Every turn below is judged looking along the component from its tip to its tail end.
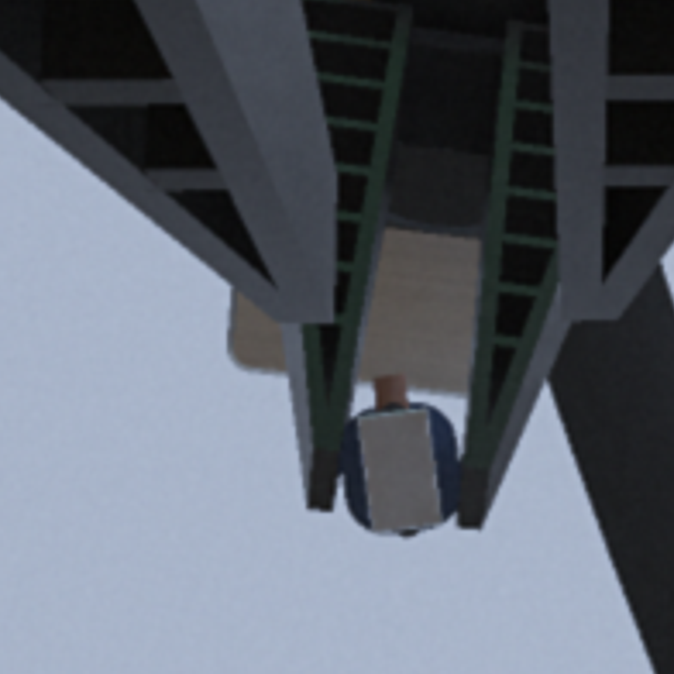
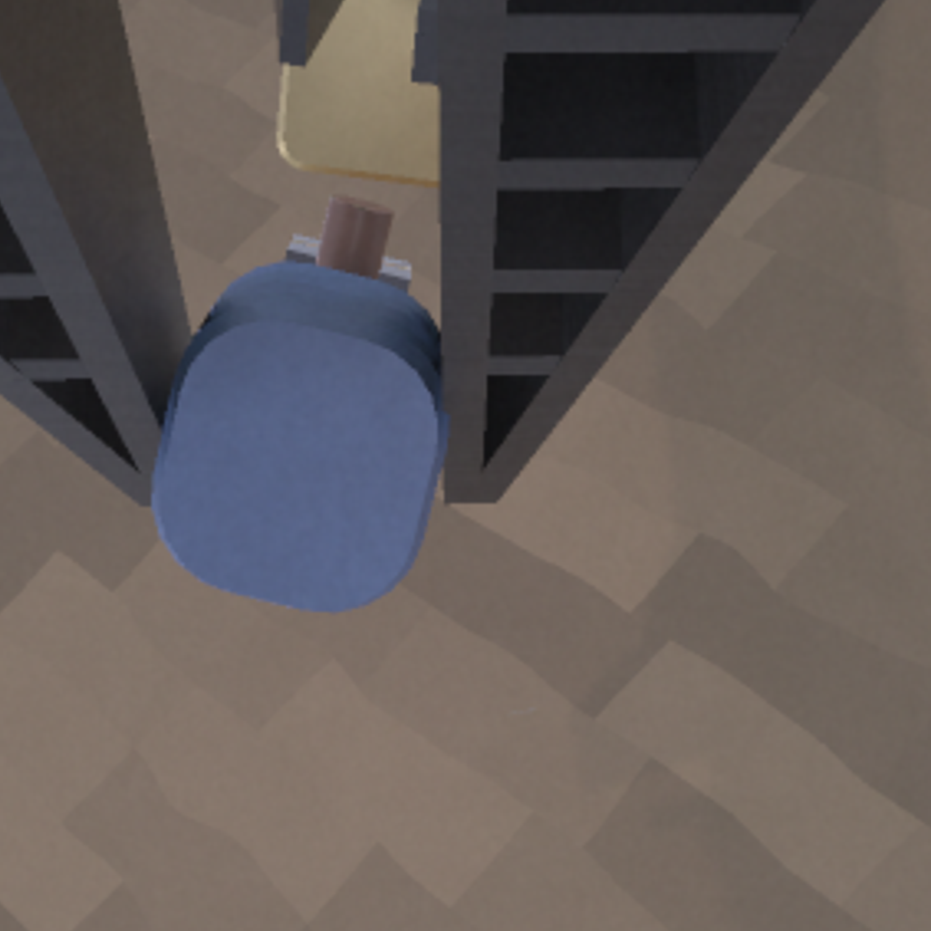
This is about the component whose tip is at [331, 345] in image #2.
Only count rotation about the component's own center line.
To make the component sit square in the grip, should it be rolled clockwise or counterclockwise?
clockwise

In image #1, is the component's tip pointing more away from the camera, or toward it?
toward

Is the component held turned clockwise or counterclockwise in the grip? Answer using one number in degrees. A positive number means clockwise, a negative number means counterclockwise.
-15
